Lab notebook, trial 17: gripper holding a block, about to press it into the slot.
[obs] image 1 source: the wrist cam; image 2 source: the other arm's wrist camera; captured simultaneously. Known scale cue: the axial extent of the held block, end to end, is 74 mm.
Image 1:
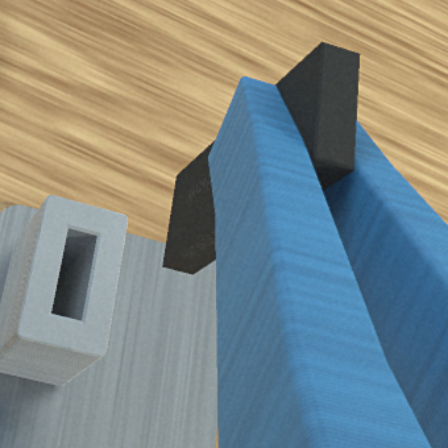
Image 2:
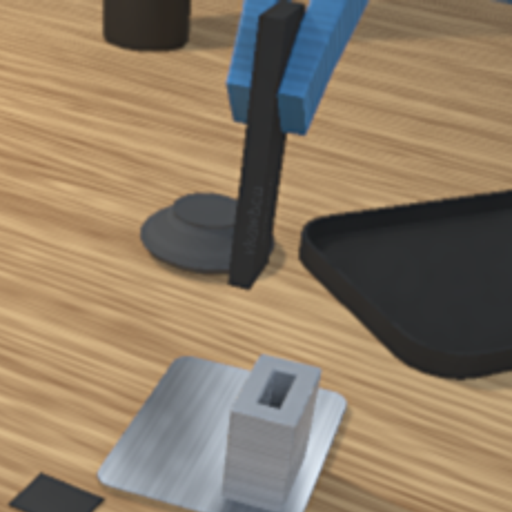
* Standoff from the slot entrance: 40.0 mm
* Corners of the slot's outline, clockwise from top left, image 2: (275, 368), (297, 373), (280, 408), (257, 402)
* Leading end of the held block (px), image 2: (248, 275)
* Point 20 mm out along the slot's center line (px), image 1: (97, 249)
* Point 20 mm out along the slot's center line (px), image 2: (285, 336)
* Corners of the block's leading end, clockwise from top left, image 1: (175, 175), (204, 184), (192, 275), (161, 267)

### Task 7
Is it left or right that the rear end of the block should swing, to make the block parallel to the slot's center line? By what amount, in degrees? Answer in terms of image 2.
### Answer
Left, 1 deg
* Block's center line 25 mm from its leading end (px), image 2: (258, 195)
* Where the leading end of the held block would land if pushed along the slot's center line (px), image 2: (236, 382)
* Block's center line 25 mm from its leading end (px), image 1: (225, 191)
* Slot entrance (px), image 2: (277, 387)
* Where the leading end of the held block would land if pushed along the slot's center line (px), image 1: (129, 273)
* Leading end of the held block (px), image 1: (183, 224)

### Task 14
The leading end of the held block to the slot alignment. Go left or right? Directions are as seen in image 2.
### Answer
Right

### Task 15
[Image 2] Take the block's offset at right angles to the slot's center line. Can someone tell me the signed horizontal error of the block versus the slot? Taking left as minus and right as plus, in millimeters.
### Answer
-14.1 mm
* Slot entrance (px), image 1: (75, 272)

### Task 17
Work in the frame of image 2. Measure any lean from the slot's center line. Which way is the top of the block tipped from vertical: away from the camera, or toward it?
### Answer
away

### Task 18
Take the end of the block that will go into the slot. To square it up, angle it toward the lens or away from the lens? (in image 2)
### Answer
Away from the lens
